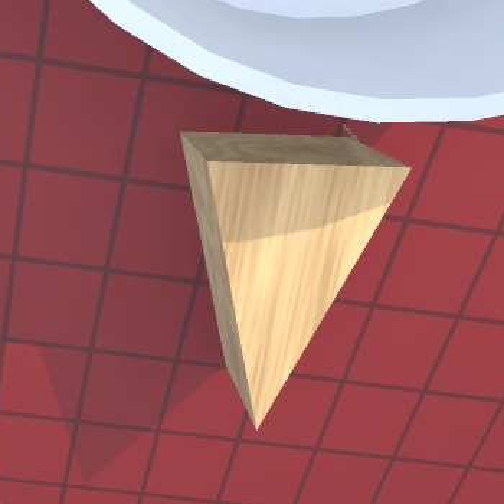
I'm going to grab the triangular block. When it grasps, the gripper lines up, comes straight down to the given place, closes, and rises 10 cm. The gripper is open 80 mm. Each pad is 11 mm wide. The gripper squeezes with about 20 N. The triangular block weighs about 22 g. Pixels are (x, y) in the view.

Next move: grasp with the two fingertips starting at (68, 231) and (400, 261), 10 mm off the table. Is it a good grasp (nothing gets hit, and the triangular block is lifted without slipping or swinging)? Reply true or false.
true
